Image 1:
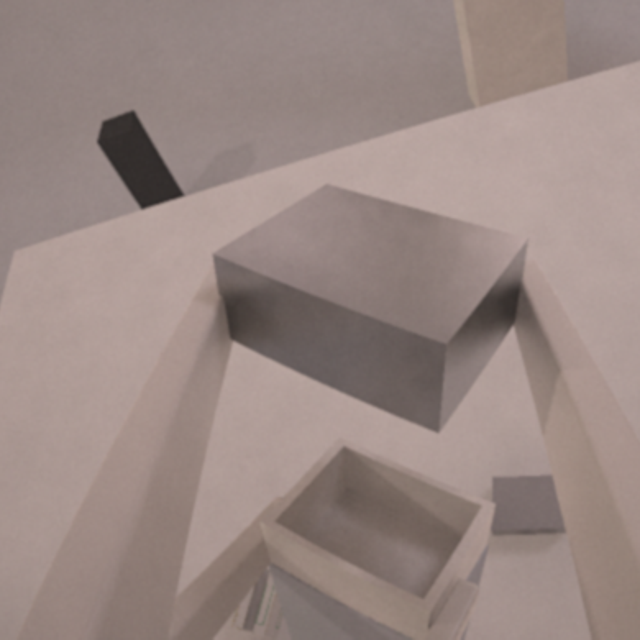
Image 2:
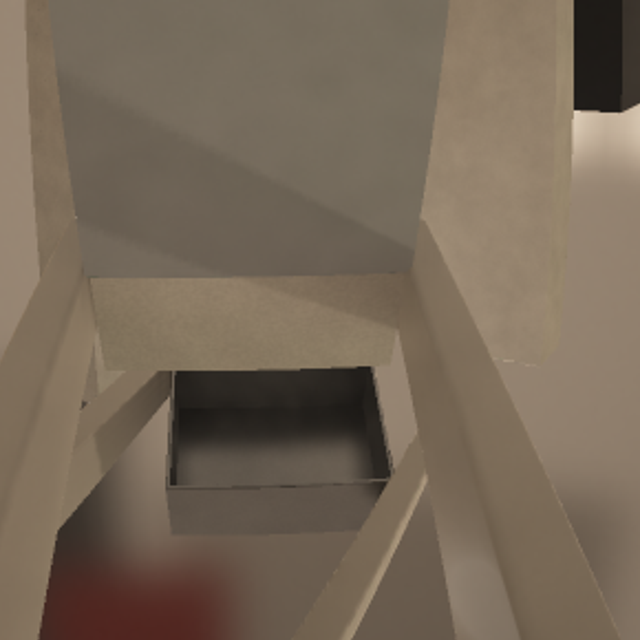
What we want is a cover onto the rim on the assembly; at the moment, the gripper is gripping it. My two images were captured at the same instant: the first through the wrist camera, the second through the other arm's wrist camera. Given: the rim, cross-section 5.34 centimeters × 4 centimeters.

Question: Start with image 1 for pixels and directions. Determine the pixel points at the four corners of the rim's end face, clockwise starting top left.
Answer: (339,436), (495,503), (430,611), (259,521)
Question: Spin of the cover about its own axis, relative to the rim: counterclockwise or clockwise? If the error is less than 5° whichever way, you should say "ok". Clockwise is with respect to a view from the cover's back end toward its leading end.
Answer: ok
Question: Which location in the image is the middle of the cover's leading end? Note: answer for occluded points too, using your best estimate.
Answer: (374,332)
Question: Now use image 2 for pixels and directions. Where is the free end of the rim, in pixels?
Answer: (245,297)
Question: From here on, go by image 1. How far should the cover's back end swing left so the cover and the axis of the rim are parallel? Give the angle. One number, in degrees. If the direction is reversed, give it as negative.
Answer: 0.0
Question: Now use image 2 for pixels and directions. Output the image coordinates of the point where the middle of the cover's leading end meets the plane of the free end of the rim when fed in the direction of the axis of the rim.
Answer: (284,258)
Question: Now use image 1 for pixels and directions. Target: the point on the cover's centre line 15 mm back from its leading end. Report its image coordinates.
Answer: (373,280)
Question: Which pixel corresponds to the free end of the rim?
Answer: (379,516)
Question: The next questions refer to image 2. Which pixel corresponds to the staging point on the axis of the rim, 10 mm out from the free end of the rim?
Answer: (245,331)
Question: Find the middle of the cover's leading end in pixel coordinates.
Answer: (277,419)
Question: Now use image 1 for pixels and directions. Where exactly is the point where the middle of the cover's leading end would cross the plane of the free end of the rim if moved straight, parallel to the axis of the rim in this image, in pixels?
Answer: (375,476)
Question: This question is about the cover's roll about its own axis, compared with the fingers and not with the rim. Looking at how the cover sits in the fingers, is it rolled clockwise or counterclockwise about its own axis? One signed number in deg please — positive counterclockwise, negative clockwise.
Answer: -31.9
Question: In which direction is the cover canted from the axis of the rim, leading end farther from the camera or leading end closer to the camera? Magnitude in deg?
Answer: 0.0°
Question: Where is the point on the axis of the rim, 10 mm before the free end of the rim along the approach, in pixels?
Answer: (379,496)
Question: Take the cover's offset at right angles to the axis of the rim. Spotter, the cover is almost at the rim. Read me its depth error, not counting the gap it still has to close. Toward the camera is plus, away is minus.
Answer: -14.8 mm
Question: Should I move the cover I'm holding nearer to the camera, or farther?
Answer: I should move it nearer.
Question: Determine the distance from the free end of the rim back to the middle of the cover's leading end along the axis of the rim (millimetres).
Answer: 56.4
